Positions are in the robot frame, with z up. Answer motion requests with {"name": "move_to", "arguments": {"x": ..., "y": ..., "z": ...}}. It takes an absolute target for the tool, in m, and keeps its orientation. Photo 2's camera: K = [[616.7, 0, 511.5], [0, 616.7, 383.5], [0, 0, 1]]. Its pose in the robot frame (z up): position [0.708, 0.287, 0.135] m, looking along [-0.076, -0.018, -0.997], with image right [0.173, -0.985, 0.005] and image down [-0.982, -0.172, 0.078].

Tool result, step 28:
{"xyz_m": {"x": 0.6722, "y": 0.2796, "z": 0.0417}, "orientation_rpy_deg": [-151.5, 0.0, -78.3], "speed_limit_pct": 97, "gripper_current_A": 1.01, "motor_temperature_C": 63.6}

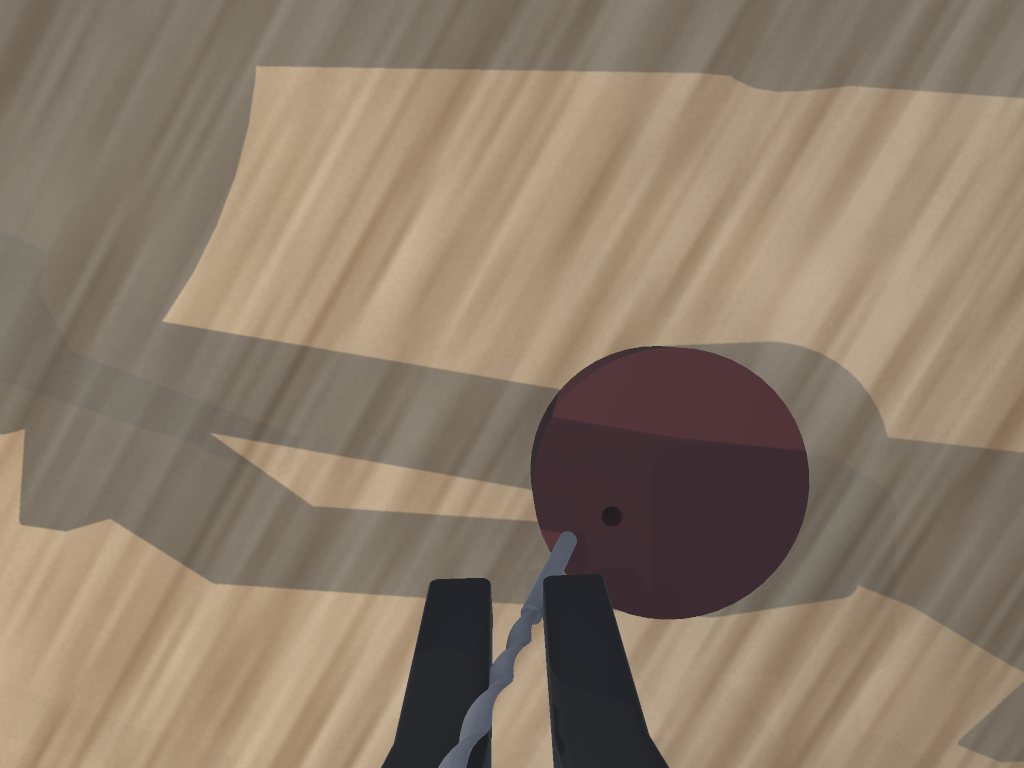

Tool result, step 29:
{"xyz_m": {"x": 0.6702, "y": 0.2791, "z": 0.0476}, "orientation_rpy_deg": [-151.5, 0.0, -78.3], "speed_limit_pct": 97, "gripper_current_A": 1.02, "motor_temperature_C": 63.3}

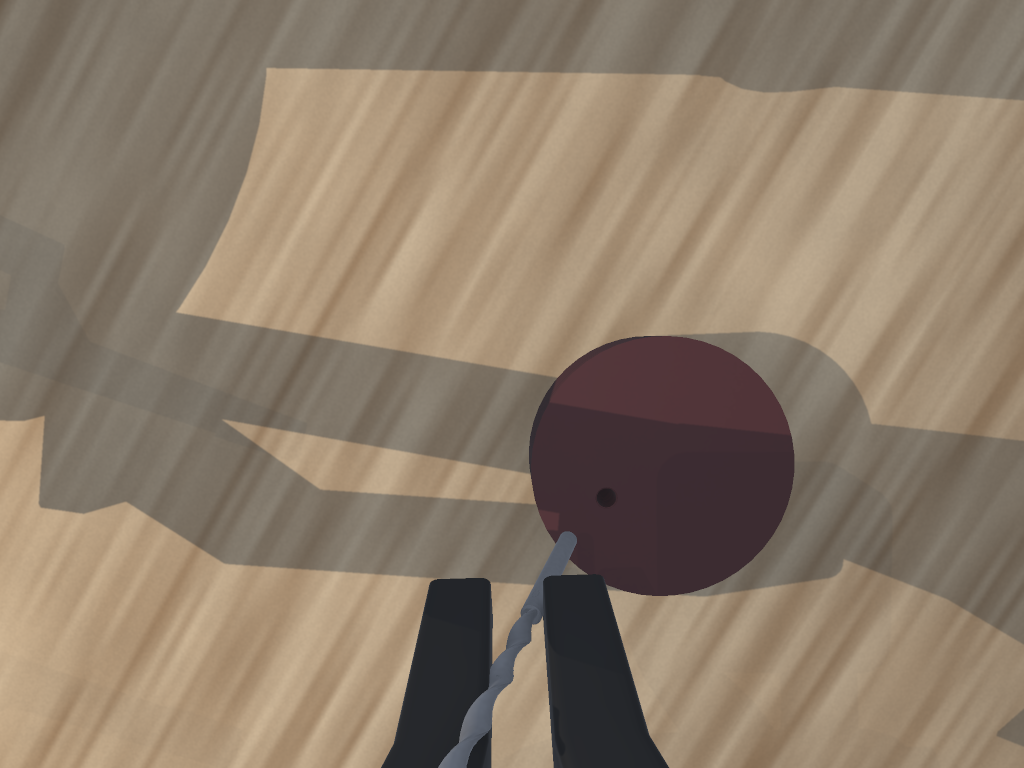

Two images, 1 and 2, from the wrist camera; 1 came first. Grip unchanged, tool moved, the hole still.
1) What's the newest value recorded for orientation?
[-151.5, 0.0, -78.3]
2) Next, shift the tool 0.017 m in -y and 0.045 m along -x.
{"name": "move_to", "arguments": {"x": 0.6252, "y": 0.2621, "z": 0.0476}}
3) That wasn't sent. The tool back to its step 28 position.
{"name": "move_to", "arguments": {"x": 0.6722, "y": 0.2796, "z": 0.0417}}
